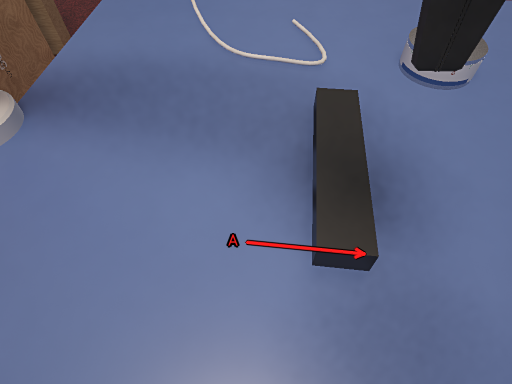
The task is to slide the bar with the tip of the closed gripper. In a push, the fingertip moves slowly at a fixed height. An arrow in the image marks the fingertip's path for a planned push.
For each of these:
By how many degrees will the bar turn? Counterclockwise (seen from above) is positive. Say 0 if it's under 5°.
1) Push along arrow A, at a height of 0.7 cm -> 22
